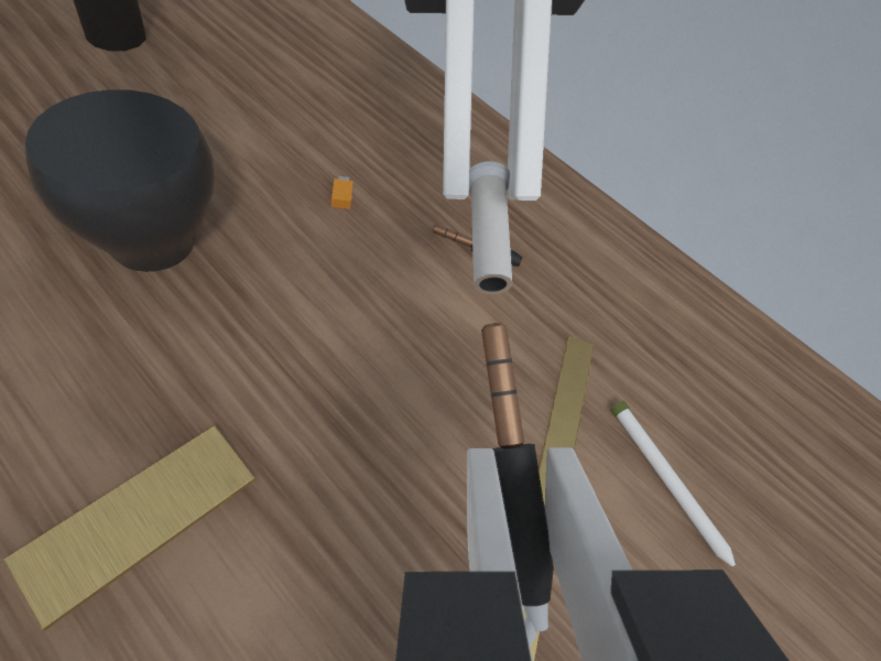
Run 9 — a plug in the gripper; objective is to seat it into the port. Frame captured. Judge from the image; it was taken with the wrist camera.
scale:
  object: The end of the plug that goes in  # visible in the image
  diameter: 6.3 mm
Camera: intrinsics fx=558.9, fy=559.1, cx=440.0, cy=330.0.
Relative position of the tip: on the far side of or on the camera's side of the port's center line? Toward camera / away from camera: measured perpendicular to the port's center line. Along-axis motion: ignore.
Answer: far side
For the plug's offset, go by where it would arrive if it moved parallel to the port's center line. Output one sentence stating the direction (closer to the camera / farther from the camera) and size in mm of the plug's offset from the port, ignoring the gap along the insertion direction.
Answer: The plug is 4.0 mm farther from the camera.
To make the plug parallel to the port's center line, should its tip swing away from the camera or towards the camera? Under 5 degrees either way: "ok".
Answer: away
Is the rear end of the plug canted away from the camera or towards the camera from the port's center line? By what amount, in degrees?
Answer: away, 21 degrees
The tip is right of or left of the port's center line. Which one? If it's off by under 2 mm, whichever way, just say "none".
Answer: none
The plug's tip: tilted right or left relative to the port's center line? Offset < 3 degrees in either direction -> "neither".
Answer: left
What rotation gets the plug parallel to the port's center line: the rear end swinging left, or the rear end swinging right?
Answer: left
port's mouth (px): (493, 284)
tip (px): (493, 324)
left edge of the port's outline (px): (479, 285)
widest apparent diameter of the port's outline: 28 px
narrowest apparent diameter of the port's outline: 15 px
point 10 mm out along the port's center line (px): (494, 320)
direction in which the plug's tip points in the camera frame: [-0.14, -0.98, 0.12]
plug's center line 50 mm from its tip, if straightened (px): (503, 540)
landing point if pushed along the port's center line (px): (491, 292)
